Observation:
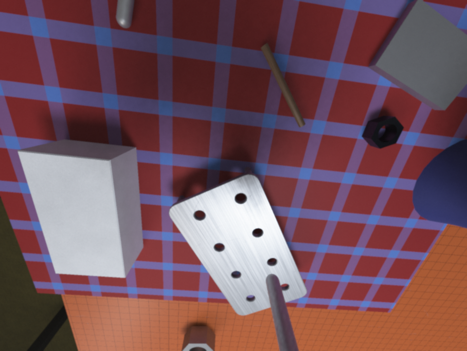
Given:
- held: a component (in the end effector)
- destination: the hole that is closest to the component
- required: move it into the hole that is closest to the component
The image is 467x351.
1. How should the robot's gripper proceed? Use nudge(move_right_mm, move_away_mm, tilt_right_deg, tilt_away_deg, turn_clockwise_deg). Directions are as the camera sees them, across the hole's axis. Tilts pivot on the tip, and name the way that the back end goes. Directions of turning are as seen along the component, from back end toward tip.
nudge(-2.1, -0.3, 0, 0, 0)
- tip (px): [271, 275]
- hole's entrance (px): [257, 232]
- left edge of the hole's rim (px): [252, 233]
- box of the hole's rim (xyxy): [252, 228, 262, 237]
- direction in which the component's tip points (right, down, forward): [-0.02, -0.37, 0.93]
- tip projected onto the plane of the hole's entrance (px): [260, 232]
